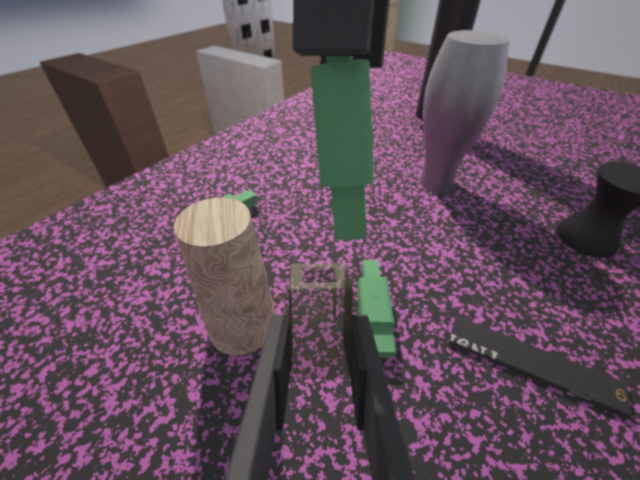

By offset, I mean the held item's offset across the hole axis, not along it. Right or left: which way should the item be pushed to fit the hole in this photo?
It should be pushed to the left.
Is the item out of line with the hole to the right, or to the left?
right
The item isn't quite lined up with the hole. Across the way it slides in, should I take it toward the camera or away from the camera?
toward
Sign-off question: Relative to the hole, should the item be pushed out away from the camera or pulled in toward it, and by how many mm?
In toward the camera, 6.4 mm
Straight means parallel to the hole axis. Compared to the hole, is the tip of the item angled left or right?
Right.
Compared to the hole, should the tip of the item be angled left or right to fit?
Left.
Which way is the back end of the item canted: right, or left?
It's canted left.
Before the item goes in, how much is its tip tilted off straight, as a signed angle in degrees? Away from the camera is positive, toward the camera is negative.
-4°
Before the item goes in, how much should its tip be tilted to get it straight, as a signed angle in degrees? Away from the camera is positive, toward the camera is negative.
+4°
